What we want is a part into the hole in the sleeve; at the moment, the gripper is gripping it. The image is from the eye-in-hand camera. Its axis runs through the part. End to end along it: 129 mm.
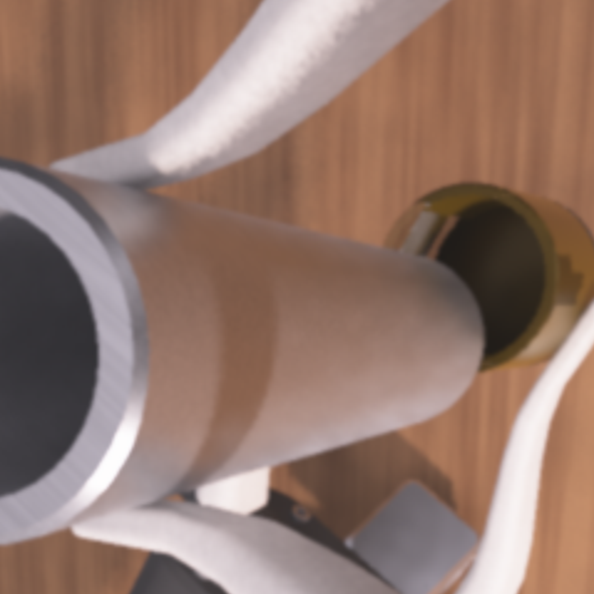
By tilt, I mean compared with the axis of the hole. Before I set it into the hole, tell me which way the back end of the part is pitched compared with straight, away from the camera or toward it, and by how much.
Toward the camera by 9°
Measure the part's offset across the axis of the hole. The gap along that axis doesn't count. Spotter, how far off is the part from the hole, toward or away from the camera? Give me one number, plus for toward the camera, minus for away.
-5.9 mm
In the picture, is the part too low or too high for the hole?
It's too low in the picture.
